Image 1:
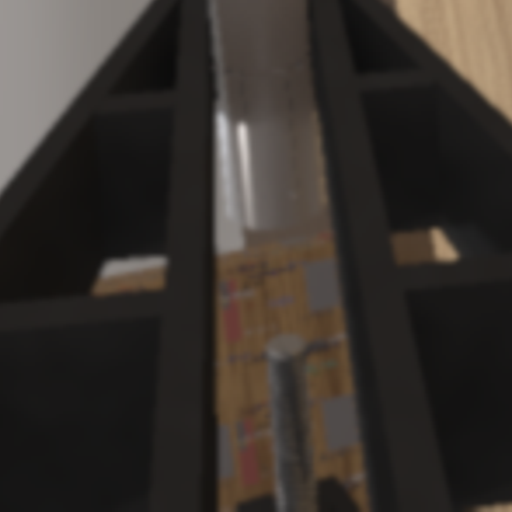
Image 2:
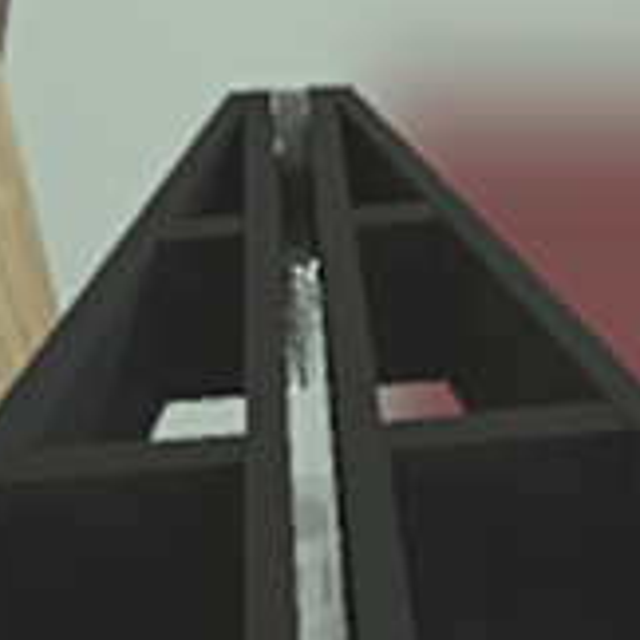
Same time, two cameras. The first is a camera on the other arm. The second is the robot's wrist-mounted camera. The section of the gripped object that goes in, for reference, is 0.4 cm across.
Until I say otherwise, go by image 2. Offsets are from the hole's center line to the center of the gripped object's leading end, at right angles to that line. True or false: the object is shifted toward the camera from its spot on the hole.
False
